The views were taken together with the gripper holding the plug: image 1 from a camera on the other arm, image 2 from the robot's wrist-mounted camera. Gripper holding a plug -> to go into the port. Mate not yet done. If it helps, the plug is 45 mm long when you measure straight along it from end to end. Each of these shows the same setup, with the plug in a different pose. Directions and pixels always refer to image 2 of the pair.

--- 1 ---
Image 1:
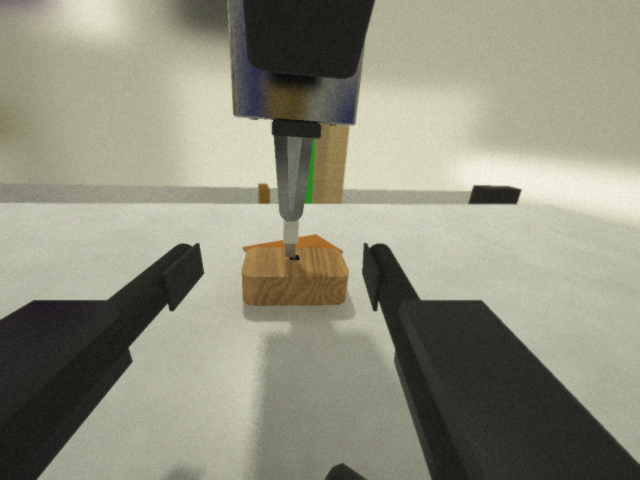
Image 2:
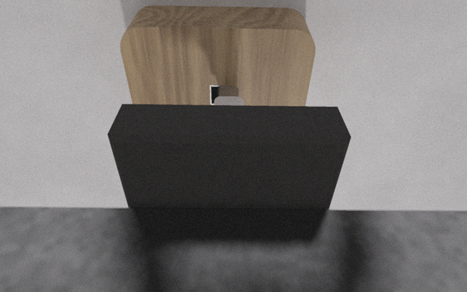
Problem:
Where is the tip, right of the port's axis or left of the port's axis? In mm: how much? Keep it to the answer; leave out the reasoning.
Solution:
Right, 3.4 mm

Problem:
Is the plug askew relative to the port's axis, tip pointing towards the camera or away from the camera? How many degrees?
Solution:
Away, 2°
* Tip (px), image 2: [229, 93]

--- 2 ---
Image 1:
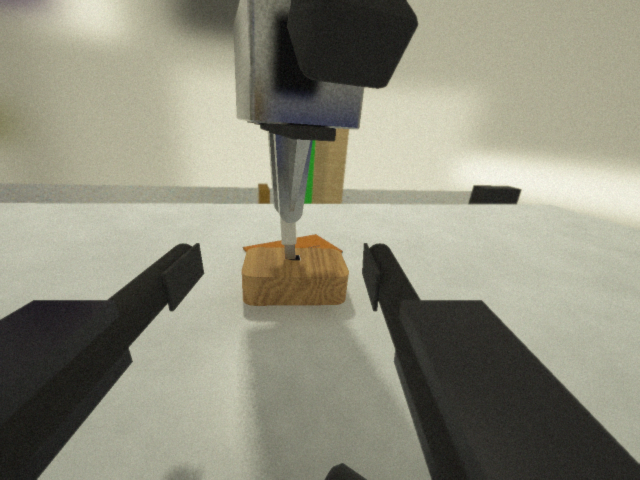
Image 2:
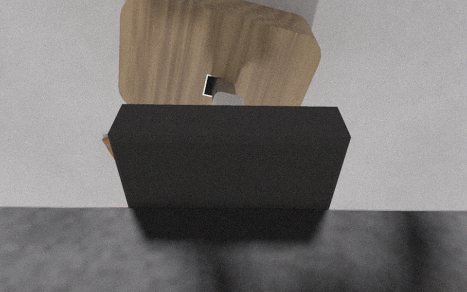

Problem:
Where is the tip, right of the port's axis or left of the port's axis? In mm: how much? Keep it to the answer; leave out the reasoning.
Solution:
Right, 3.1 mm

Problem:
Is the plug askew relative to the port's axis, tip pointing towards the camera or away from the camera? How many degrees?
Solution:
Towards, 4°
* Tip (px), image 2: [223, 88]

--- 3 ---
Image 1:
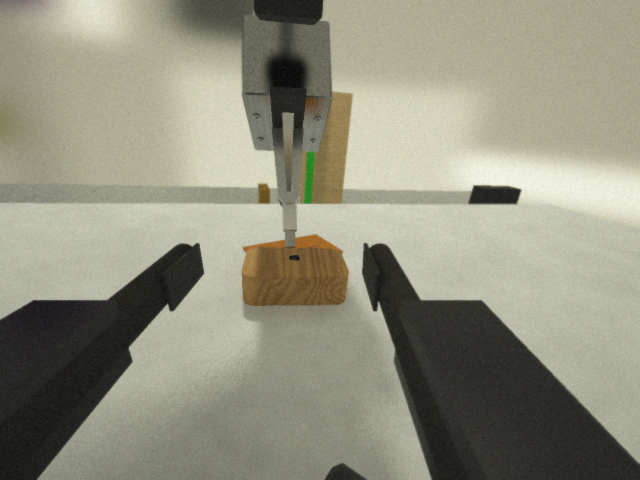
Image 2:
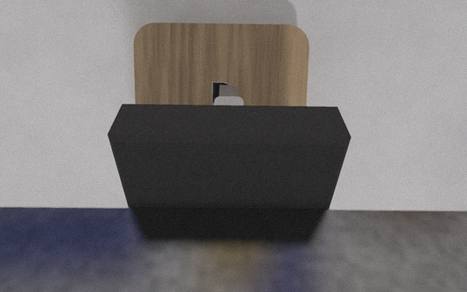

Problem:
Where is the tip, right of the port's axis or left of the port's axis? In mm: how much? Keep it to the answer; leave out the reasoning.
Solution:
Right, 3.3 mm

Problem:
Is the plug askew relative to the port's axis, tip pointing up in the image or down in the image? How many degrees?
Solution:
Up, 30°
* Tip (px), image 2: [229, 93]

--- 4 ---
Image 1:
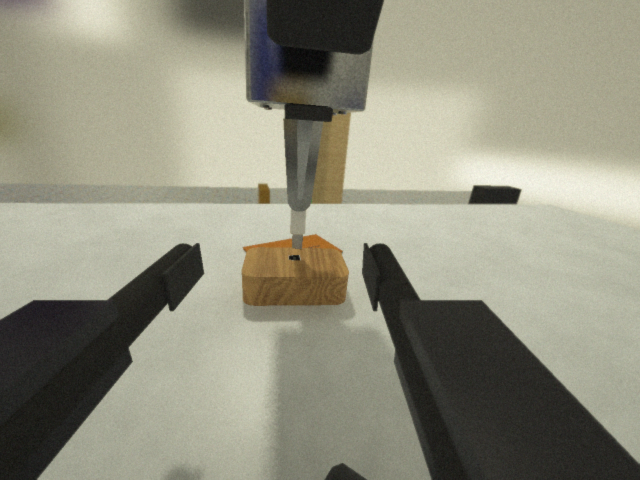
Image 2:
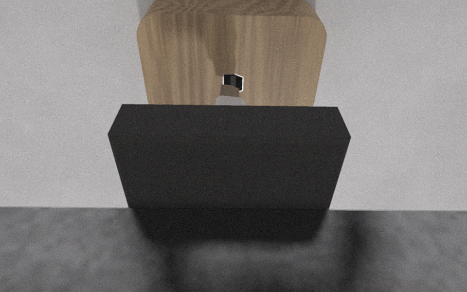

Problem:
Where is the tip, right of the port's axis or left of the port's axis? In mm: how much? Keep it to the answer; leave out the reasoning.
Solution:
Left, 1.6 mm

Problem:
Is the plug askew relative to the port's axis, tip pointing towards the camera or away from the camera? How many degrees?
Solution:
0°
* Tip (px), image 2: [229, 93]

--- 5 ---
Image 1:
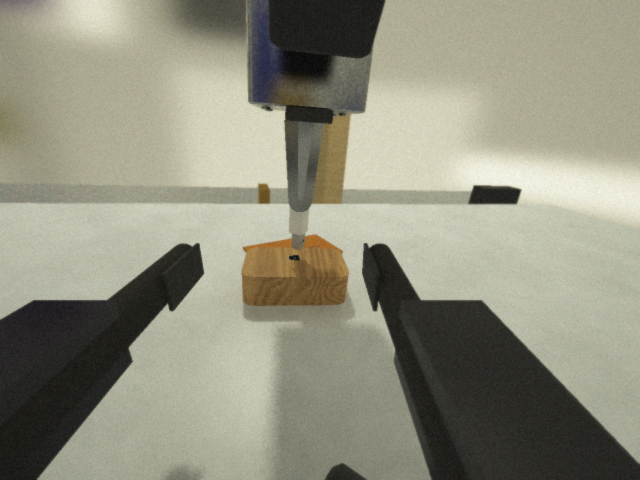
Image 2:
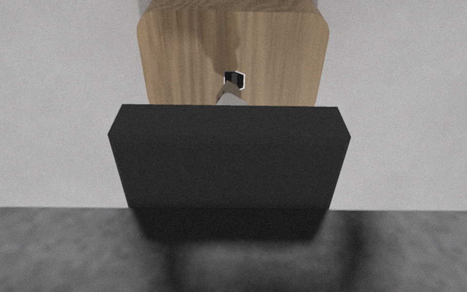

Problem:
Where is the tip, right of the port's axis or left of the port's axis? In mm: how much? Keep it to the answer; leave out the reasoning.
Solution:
Left, 1.9 mm

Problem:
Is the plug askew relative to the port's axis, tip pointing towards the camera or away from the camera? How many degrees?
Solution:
Towards, 2°
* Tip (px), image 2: [229, 91]
